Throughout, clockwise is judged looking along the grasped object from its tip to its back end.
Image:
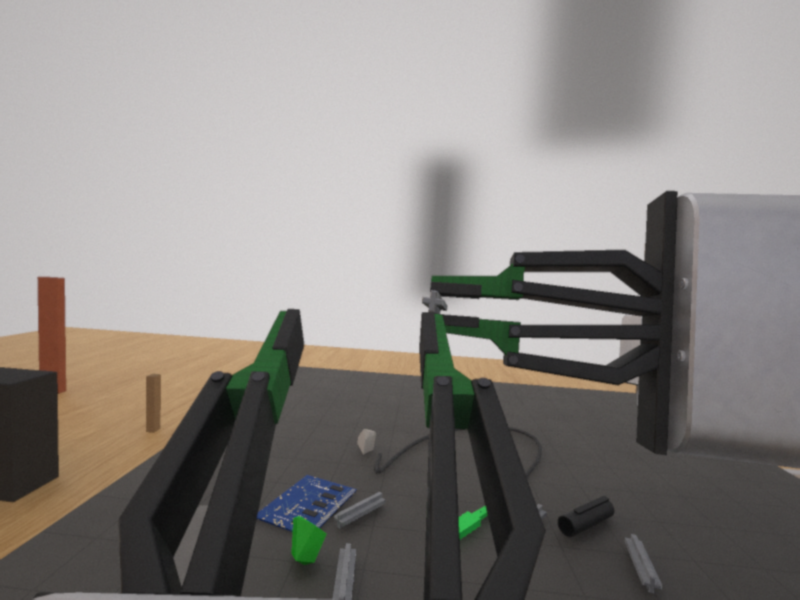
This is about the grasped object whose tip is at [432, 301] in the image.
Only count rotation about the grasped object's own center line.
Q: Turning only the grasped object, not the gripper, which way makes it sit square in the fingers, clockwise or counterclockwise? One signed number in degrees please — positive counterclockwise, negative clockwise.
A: 3
